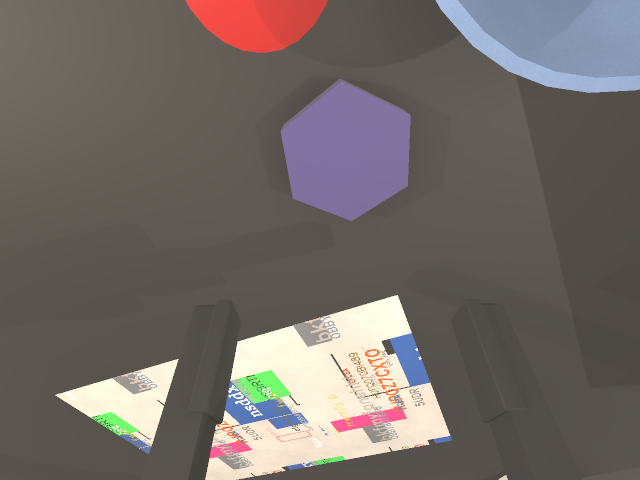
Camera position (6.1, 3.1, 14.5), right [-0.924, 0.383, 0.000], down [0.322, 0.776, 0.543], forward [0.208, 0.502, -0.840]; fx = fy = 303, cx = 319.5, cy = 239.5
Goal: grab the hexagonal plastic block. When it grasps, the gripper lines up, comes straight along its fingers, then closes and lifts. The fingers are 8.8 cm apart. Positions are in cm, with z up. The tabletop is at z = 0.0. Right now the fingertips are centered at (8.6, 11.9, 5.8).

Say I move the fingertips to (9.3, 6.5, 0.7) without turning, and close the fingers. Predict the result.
A finger hits the hexagonal plastic block on the way in.
